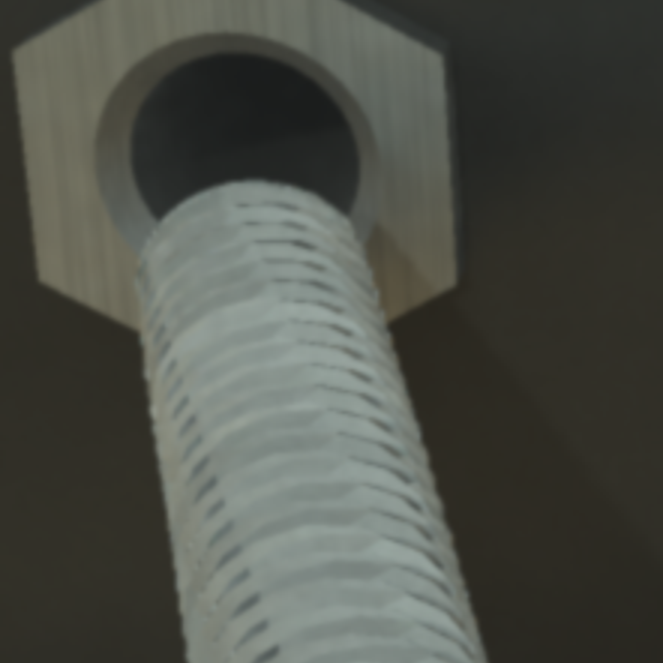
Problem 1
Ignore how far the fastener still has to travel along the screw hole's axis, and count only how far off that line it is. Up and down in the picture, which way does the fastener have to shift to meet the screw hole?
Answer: Up

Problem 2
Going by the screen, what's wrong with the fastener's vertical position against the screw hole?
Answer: It's low

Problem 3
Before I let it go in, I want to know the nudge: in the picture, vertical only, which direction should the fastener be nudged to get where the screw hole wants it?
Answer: Up

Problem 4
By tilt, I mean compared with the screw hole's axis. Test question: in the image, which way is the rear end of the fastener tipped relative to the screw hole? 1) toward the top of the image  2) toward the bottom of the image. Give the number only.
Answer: 2

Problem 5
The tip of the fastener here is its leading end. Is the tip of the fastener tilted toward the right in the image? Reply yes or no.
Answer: no

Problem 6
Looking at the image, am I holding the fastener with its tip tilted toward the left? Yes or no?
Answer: Yes

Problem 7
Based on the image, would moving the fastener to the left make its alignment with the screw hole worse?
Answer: No

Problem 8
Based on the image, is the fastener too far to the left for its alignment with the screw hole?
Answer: No
